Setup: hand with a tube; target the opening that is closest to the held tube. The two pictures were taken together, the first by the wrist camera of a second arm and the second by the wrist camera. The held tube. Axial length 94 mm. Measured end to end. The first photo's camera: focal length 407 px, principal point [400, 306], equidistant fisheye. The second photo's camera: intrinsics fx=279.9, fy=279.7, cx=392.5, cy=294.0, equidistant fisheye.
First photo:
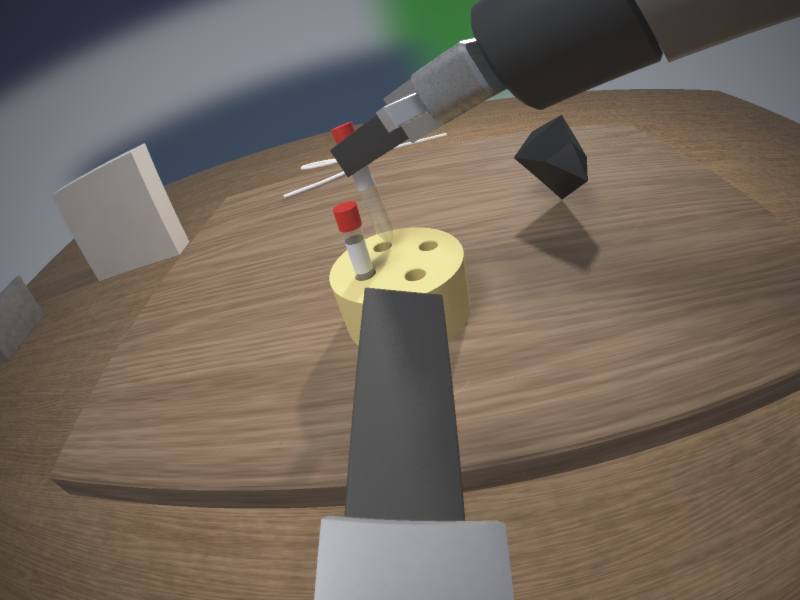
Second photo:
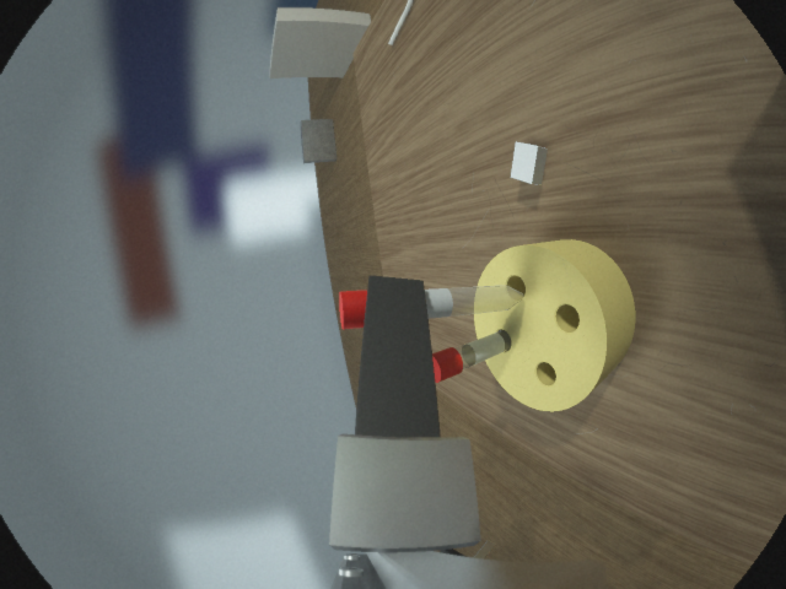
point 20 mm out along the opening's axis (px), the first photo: [375, 223]
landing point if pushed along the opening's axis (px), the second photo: [525, 295]

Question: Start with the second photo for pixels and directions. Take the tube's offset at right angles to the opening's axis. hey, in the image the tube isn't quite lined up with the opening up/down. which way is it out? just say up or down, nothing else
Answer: down

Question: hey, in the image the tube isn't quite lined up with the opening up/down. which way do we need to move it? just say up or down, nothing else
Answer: up
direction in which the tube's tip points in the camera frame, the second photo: [0.96, -0.06, 0.27]
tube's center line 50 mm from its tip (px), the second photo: [438, 303]

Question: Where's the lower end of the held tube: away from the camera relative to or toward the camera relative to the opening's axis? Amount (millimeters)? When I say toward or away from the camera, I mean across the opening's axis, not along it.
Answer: toward, 5.8 mm

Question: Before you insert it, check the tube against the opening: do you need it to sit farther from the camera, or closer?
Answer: Farther
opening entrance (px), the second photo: [515, 288]
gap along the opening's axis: 2.6 mm
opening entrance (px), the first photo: [382, 246]
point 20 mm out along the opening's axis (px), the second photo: [490, 295]

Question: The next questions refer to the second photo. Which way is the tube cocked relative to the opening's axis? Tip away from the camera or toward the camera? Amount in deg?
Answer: toward, 6°

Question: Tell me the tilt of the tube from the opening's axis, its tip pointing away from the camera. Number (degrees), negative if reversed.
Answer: -6
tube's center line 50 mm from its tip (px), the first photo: [364, 182]
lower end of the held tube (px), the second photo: [522, 296]

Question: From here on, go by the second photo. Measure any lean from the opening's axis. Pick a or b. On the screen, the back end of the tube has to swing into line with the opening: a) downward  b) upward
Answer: a

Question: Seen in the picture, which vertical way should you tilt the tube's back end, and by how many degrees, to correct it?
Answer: Down, 9°
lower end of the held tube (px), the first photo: [390, 243]
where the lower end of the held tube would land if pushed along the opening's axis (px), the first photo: [391, 246]
